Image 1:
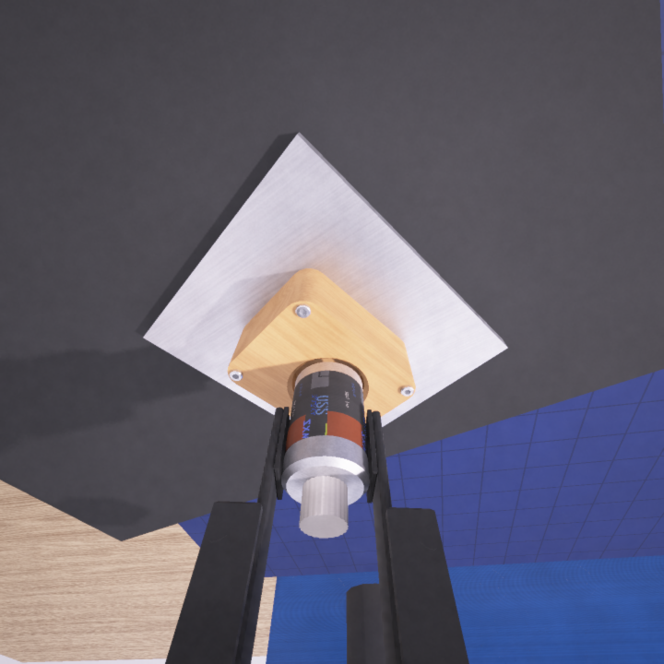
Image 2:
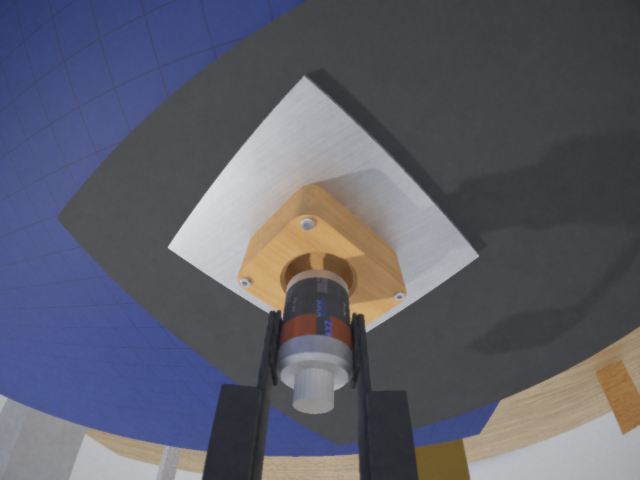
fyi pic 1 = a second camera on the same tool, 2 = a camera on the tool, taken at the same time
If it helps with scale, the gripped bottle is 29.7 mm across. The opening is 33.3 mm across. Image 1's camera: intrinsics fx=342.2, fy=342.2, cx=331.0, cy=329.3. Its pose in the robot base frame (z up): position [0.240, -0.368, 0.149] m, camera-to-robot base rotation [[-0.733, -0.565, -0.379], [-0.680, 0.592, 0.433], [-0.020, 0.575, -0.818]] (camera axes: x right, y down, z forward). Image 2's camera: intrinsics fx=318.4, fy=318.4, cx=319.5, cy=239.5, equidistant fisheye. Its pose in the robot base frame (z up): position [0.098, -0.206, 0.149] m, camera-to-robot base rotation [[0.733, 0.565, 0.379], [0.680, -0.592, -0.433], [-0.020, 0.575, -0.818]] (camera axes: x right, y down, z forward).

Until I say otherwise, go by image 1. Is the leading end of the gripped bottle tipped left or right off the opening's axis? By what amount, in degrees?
0°
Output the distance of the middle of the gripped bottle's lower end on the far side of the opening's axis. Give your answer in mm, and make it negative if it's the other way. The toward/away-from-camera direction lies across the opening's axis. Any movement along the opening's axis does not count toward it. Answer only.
-4.1
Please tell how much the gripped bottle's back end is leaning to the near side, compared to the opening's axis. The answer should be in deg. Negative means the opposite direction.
0
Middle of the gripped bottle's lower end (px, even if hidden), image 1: x=328, y=384
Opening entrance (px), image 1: x=327, y=389
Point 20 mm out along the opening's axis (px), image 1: x=326, y=424
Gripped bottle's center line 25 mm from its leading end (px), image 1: x=327, y=429
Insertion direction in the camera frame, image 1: [0.02, -0.57, 0.82]
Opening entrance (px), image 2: x=318, y=282
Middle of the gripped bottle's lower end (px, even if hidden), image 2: x=317, y=289
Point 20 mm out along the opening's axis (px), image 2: x=317, y=313
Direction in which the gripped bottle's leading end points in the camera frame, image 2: [0.02, -0.57, 0.82]
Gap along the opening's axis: 1.1 mm
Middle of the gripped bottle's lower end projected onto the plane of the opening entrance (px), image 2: x=317, y=288
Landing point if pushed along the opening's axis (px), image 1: x=328, y=382
